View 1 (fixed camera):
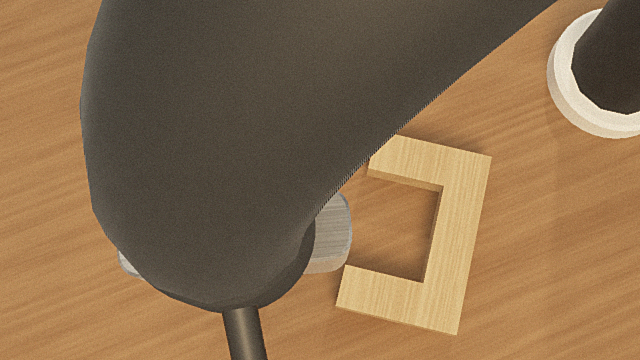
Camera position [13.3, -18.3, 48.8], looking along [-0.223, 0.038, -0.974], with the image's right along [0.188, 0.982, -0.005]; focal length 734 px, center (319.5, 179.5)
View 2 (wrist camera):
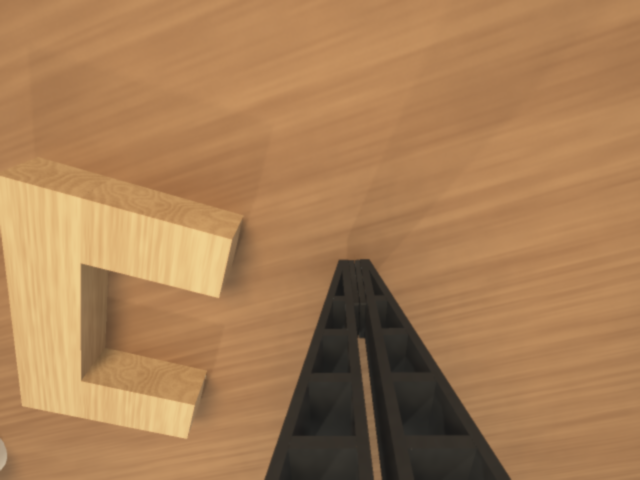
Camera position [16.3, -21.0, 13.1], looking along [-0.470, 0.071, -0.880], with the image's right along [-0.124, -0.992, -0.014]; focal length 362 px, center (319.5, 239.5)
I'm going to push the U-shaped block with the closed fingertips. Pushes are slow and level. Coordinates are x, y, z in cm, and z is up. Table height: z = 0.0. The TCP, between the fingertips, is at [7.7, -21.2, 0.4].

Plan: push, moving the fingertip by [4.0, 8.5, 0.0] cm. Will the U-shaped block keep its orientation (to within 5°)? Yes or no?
No

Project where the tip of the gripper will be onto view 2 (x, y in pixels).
[123, 209]

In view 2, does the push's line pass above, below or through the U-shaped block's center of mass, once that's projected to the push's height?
Above it

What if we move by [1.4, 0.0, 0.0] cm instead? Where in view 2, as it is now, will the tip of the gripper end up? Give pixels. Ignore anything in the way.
[351, 247]

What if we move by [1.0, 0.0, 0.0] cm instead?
[351, 255]
